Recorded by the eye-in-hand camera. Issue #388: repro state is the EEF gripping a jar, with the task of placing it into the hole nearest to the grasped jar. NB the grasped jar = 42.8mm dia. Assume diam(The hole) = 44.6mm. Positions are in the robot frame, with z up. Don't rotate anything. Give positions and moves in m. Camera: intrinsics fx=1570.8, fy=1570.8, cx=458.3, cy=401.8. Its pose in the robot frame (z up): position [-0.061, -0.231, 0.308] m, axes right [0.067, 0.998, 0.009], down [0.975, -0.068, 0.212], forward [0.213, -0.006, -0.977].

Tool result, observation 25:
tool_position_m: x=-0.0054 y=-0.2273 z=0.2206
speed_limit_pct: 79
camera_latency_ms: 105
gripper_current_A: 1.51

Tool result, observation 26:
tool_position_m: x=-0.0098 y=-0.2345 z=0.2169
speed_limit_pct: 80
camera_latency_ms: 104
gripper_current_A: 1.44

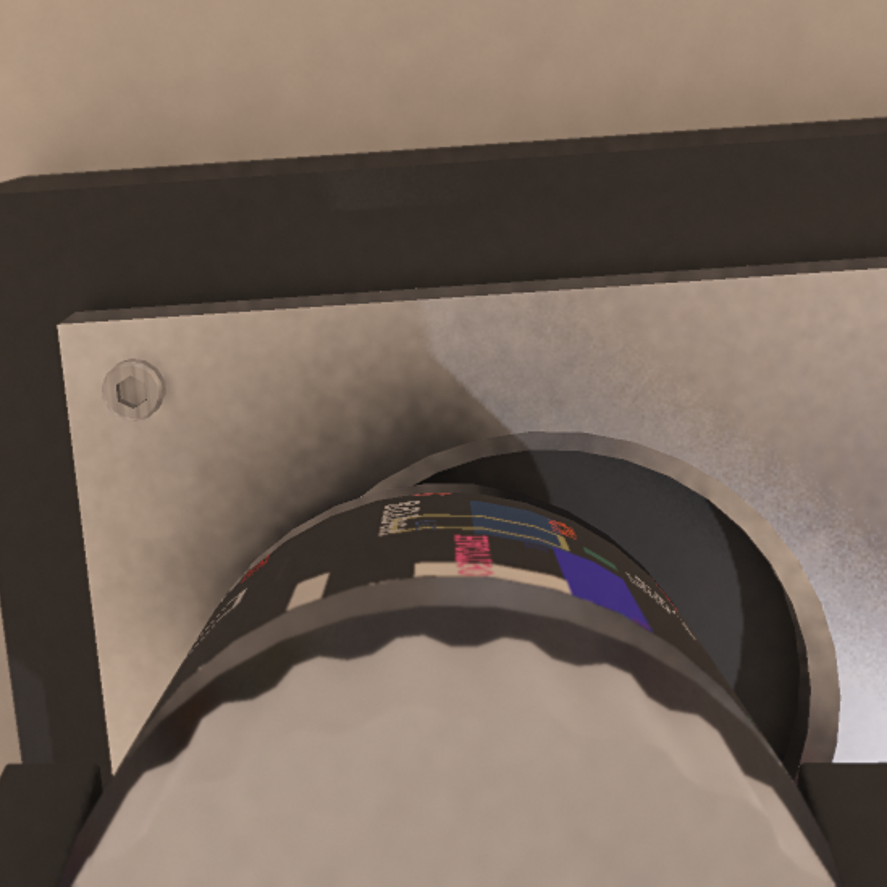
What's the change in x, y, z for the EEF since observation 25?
x=-0.0044 y=-0.0072 z=-0.0037

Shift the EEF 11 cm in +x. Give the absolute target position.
x=0.1002 y=-0.2345 z=0.2169
